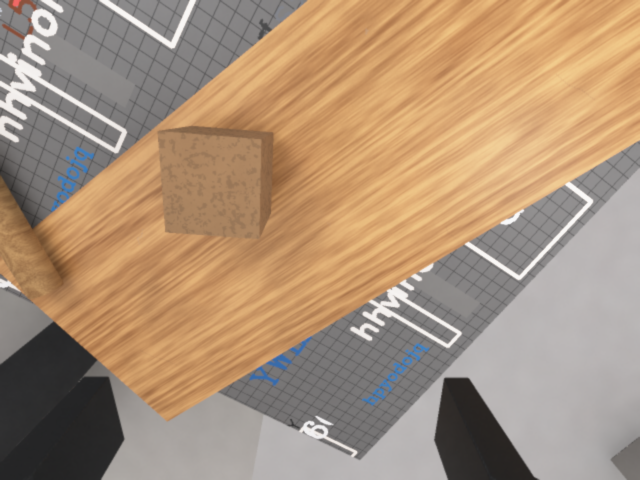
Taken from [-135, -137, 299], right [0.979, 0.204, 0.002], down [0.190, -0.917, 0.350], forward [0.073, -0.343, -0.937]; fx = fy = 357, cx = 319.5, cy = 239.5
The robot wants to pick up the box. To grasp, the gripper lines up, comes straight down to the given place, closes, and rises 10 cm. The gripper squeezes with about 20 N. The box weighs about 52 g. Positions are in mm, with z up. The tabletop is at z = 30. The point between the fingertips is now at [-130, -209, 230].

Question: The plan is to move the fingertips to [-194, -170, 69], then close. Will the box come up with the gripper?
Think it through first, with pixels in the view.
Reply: Open fingertips: [151, 139] and [281, 140]
Their height above the table: 39 mm
Way in: clear.
The fingers overlap it by 19 mm from their tips.
Width at the pads: 59 mm
Once gripped, the pads press on it head-on.
Weight: about 52 g
Center of mass: [223, 178], 26 mm horizontally from the middle of where it's gripped
The pads can hold that.
Answer: Yes

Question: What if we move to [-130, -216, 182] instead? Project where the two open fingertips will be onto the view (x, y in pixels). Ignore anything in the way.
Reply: [183, 323] and [394, 323]

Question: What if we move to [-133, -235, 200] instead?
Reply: [153, 395] and [382, 396]

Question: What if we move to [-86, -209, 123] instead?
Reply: [304, 265] and [454, 266]
